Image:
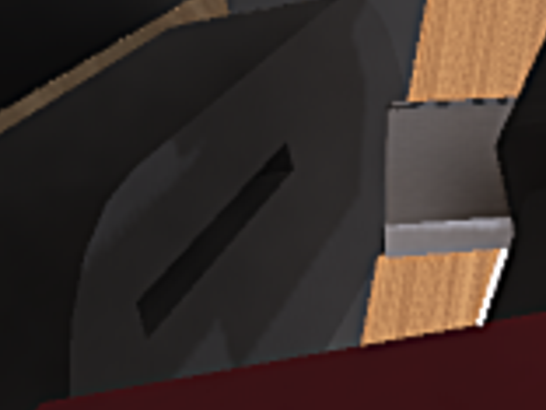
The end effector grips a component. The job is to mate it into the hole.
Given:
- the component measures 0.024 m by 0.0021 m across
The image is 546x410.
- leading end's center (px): (385, 169)
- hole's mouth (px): (227, 225)
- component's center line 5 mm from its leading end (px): (455, 165)
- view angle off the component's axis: 89°
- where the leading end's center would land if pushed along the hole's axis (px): (254, 193)
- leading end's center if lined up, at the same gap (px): (365, 200)
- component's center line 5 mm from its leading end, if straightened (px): (452, 157)
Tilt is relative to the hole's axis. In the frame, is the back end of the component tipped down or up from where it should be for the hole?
down
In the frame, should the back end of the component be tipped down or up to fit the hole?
up
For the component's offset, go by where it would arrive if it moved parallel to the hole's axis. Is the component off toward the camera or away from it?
away
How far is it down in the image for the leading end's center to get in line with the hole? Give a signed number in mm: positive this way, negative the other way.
+1.8
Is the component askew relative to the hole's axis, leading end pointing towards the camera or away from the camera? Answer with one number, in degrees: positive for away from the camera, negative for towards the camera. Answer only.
-18
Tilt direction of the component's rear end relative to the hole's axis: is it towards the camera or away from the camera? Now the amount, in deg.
18° away
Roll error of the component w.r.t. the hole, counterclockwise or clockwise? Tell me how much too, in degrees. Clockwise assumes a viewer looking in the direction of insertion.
0°
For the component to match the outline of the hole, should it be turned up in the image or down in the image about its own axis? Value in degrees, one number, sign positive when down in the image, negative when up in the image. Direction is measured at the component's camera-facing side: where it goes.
0
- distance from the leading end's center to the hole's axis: 4.9 mm
